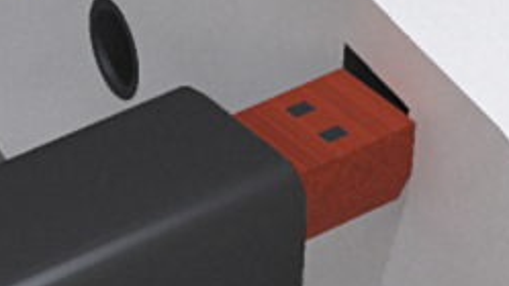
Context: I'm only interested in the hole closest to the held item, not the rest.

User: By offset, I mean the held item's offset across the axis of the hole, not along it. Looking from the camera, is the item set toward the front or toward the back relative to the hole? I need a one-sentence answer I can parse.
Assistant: It is set toward the front.

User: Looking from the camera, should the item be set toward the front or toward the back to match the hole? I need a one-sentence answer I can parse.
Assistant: It should be set toward the back.

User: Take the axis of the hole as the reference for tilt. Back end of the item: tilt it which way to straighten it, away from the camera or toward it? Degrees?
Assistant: Away from the camera, 6°

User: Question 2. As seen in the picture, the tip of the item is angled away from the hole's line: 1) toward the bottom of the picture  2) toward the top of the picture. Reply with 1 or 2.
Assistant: 2

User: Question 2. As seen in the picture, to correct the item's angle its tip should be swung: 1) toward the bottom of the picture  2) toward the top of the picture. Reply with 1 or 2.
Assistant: 1

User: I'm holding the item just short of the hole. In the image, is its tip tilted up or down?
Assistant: Up

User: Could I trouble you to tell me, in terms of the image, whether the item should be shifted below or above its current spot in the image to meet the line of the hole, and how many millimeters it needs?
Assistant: Above, 1 mm

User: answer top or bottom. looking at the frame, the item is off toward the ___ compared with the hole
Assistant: bottom
